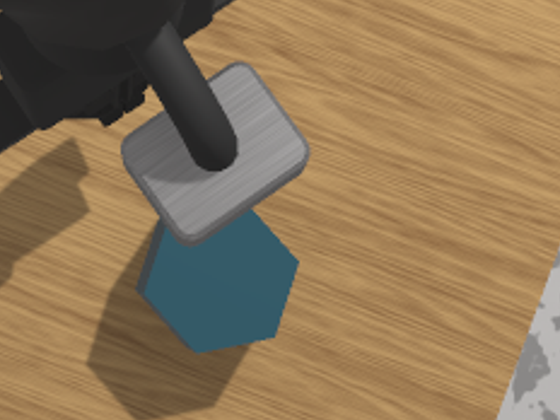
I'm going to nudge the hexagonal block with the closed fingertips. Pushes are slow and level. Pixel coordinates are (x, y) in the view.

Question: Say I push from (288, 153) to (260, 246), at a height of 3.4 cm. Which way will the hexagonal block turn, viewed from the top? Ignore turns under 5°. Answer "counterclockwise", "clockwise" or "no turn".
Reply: clockwise
